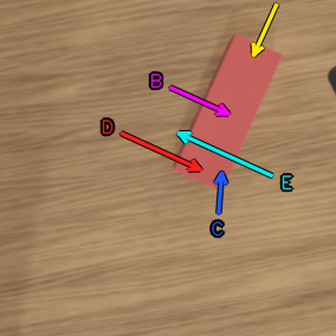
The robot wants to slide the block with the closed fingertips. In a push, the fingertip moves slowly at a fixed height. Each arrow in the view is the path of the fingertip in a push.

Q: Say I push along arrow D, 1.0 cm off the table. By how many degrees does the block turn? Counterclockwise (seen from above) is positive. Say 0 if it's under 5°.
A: 21
